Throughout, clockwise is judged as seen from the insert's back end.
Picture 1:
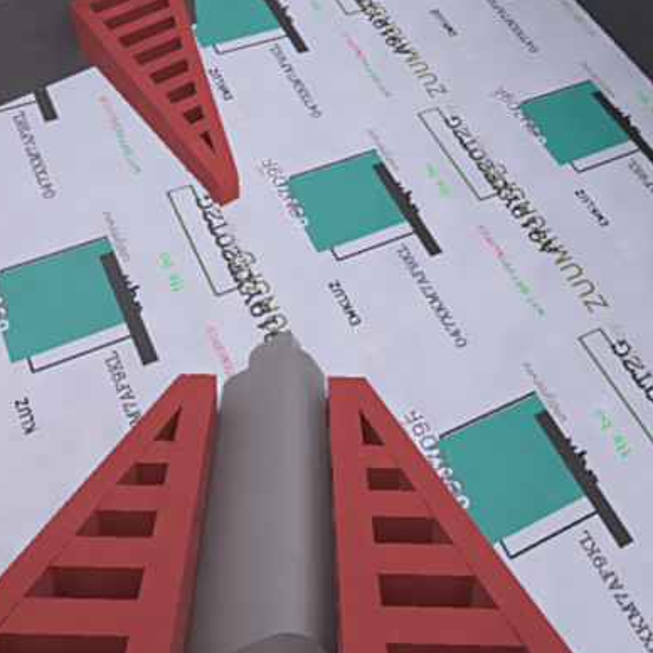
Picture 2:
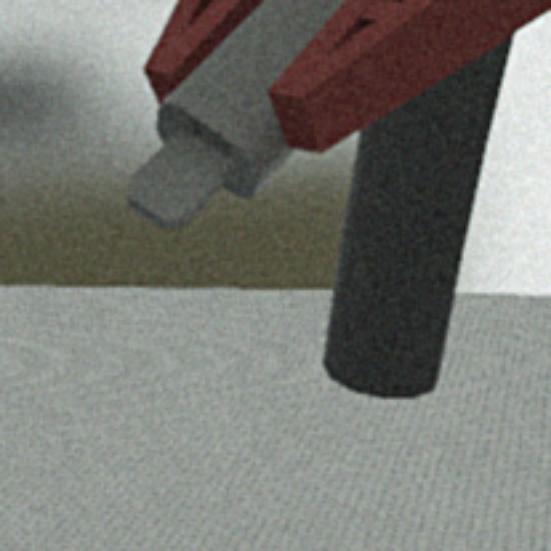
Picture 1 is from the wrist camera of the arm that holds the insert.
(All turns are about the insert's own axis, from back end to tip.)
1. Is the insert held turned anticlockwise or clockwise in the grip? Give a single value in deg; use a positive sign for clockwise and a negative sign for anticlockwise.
-32
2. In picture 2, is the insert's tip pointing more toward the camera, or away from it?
Toward
